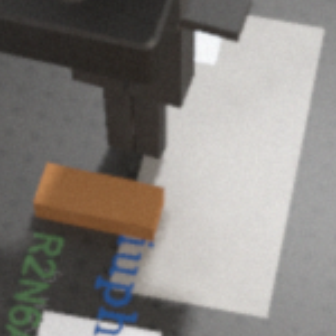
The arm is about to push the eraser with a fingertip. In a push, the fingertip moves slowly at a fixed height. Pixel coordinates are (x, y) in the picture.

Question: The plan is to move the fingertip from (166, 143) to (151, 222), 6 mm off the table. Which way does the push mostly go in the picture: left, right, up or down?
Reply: down

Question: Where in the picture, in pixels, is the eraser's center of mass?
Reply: (100, 202)

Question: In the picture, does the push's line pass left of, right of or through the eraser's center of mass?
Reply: Right of it

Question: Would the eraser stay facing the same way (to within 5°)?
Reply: No
